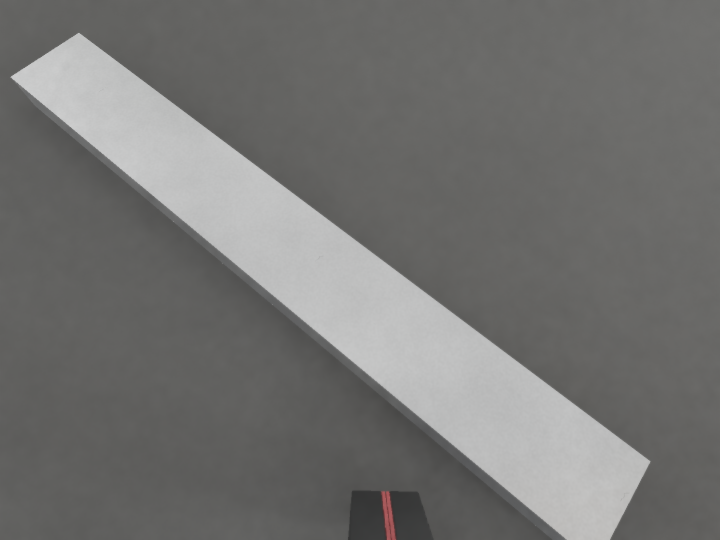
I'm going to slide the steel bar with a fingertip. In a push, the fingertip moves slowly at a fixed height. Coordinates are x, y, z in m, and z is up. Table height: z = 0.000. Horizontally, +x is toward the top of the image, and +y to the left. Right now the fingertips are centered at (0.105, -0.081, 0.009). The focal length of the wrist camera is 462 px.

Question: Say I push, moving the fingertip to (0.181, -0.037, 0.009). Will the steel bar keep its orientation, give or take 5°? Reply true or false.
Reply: true
